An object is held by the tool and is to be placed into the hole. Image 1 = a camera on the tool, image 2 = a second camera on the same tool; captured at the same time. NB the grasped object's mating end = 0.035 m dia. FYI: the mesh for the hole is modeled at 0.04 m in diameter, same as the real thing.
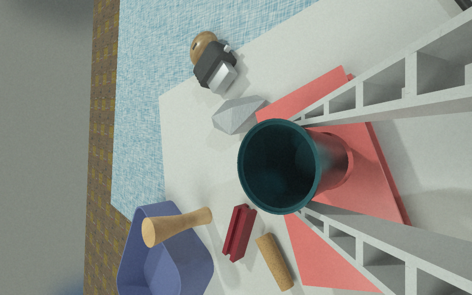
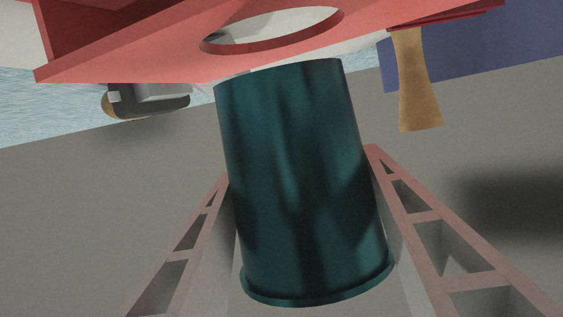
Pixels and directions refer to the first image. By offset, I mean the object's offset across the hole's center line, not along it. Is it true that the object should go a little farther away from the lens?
Yes
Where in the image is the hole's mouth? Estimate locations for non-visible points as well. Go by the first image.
(321, 160)
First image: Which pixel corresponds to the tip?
(319, 160)
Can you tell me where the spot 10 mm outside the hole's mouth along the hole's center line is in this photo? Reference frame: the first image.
(315, 161)
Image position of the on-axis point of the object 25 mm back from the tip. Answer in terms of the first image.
(301, 162)
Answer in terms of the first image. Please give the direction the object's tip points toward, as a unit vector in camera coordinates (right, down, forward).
[0.68, 0.00, 0.74]
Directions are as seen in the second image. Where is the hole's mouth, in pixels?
(271, 34)
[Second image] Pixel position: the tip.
(276, 75)
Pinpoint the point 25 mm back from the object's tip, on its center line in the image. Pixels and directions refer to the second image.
(295, 165)
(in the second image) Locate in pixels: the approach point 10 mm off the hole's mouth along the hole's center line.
(279, 71)
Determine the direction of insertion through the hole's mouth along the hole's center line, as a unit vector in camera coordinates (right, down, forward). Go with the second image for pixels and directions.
[-0.21, -0.97, -0.11]
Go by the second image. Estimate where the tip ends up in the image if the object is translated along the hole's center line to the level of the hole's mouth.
(267, 33)
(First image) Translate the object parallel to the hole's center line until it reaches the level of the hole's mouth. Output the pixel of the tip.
(325, 160)
